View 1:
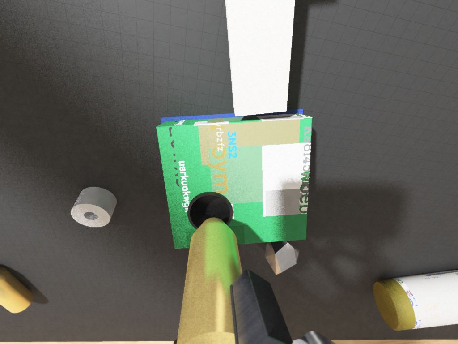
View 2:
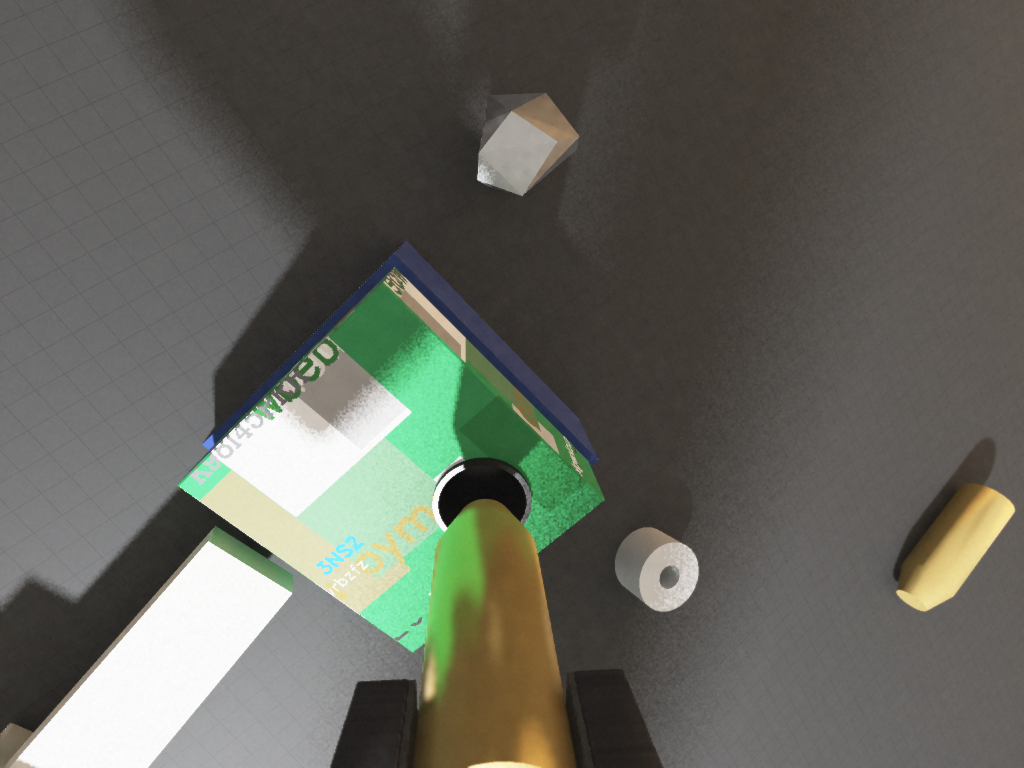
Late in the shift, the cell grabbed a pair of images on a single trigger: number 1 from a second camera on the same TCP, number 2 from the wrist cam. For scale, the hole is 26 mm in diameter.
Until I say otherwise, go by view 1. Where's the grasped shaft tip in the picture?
[213, 228]
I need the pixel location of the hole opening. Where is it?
[210, 213]
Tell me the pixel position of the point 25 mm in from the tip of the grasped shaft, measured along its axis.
[214, 255]
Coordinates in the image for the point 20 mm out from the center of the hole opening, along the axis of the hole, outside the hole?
[208, 230]
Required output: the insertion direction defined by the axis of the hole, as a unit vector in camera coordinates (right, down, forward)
[-0.04, -0.32, 0.95]
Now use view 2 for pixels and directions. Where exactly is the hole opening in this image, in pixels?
[482, 504]
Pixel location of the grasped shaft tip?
[484, 522]
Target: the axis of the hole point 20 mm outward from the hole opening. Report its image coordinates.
[485, 548]
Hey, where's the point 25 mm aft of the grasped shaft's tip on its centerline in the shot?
[487, 585]
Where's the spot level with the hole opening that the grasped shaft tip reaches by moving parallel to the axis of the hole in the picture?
[483, 494]
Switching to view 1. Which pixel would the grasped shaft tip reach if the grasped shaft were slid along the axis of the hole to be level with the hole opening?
[214, 216]
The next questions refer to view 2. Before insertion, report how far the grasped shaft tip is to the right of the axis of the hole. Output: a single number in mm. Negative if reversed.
+0.3
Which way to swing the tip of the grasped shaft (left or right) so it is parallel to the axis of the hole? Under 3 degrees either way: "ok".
ok
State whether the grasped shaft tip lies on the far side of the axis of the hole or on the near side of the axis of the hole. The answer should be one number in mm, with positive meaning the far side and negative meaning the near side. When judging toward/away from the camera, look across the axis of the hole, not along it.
-3.4
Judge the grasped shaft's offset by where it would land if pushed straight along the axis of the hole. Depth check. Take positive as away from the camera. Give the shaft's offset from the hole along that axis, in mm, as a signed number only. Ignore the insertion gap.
-3.4
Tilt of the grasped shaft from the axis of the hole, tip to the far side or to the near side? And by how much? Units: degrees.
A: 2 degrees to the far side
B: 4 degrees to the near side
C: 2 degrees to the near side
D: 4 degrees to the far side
A
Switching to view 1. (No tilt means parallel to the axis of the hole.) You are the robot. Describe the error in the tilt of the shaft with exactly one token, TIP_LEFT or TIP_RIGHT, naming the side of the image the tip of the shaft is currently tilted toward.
TIP_LEFT
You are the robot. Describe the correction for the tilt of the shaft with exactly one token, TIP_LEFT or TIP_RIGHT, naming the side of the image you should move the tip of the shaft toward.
TIP_RIGHT
